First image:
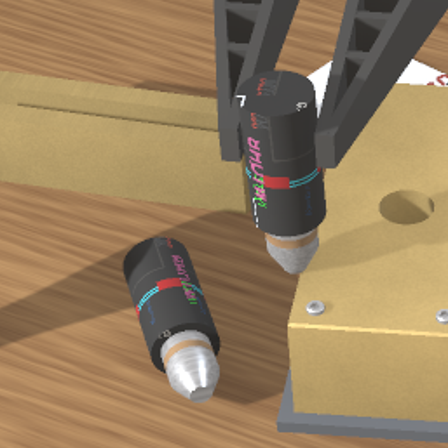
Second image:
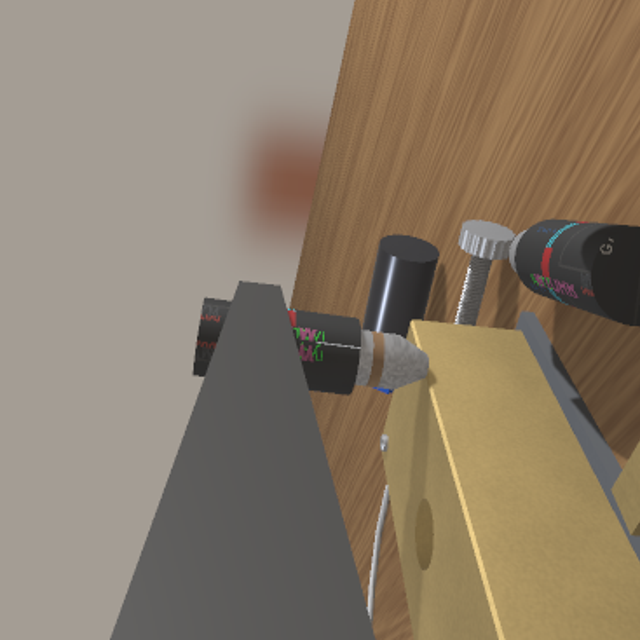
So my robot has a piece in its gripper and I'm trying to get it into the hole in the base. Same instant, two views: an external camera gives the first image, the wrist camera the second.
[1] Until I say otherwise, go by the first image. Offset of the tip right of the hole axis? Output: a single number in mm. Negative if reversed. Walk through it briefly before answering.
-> Tip at (295, 266), hole at (406, 207)
Gap along the axis ≈ 0.2 mm
Pushed straight in, it lands at (295, 266)
Its miss has a component of 113.7 px left
Scale that way ≈ 4.28 px/mm
Offset = 113.7 / 4.28 = 26.6 mm
So: -26.6
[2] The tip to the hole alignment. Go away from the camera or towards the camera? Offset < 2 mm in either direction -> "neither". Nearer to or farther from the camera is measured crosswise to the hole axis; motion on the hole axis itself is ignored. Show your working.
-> The first image: tip at (295, 266), hole at (406, 207)
The second image: tip at (425, 365), hole at (424, 533)
Let g be the gap along the axis, d the offset away from the first image's camera, and s the offset to the right in the first image
s ≈ -26.6 mm
In the first image it looks -13.2 mm out along the axis: 0.78 g + 0.63 d + 0.02 s = -13.2
In the second image it looks -0.1 mm out along the axis: 0.96 g - 0.21 d + 0.17 s = -0.1
Solving: g = 0.2 mm, d = -20.3 mm
So: away
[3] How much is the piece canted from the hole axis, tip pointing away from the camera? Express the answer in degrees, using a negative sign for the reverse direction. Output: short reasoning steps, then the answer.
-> If it were straight, the piece would be seen about 49° from end-on
It's seen about 49° from end-on
Its back end leans 49 - 49 = 0°
So: 0
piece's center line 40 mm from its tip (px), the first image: (279, 127)
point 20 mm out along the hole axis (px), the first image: (405, 140)
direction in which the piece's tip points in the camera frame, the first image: [-0.02, 0.74, 0.67]
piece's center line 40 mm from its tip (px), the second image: (242, 341)
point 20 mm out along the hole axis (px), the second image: (325, 525)
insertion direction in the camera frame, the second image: [0.99, 0.11, 0.07]
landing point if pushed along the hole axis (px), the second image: (426, 366)
